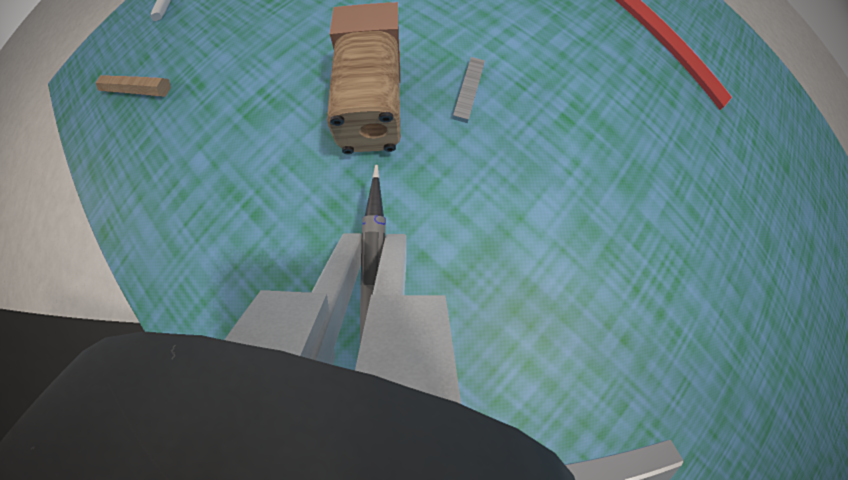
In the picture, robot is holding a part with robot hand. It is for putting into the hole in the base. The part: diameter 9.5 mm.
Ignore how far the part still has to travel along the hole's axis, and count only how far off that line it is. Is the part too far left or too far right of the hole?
right

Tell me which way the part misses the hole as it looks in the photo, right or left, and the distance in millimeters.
Right, 1.2 millimeters

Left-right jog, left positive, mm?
1.2 mm

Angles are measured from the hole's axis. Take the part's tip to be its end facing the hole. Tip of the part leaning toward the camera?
Yes

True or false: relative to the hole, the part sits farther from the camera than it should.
False

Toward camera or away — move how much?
1.8 mm away from the camera.

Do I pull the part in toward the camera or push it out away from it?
Push it out away from the camera, 1.8 mm.

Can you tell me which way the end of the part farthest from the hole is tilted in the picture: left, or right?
Left
